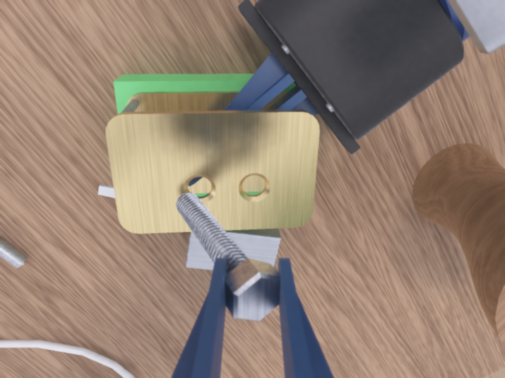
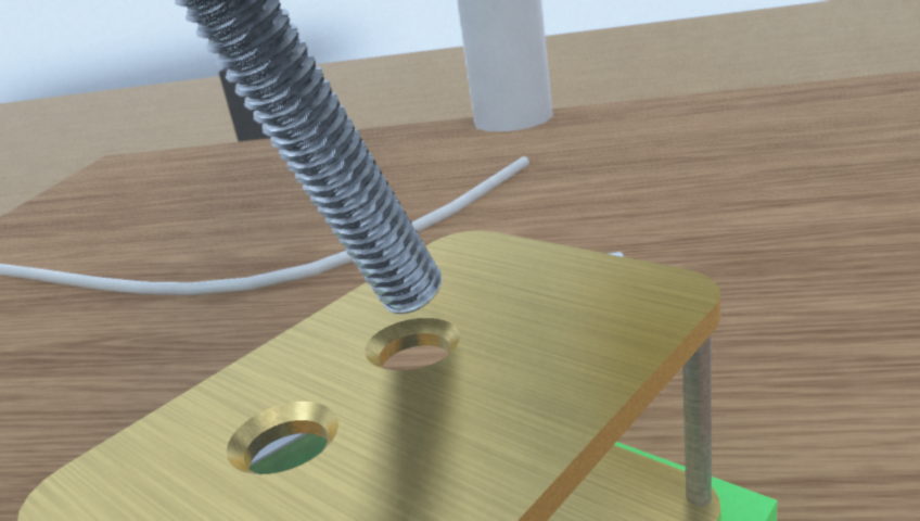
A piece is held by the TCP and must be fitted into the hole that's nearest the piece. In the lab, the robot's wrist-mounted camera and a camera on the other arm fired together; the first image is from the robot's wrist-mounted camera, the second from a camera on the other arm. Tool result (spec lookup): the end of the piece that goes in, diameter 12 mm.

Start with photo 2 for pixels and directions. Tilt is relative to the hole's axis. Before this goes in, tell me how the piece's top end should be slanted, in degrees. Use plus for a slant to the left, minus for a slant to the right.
-17°
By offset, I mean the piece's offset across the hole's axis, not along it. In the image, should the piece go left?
Yes
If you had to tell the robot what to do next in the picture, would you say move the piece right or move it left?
I'd say move it left.
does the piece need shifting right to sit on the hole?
no
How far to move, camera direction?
7 mm toward the camera.
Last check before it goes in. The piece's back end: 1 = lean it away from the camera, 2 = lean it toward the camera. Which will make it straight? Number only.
1
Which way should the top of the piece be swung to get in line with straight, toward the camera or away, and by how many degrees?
Away from the camera, 14°
